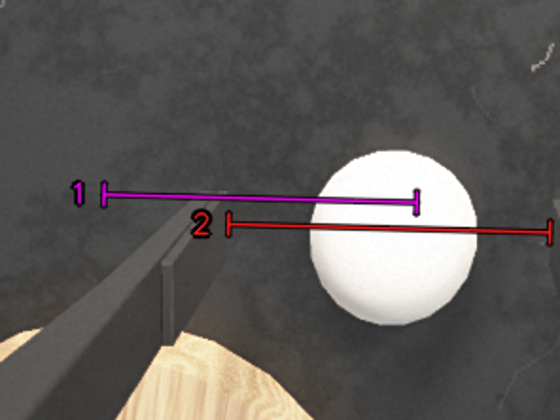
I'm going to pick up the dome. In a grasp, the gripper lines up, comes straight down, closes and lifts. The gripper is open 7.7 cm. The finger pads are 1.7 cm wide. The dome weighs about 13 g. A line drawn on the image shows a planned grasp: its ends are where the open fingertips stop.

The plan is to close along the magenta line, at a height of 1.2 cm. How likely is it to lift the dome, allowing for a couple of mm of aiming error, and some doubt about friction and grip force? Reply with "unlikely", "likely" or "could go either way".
unlikely
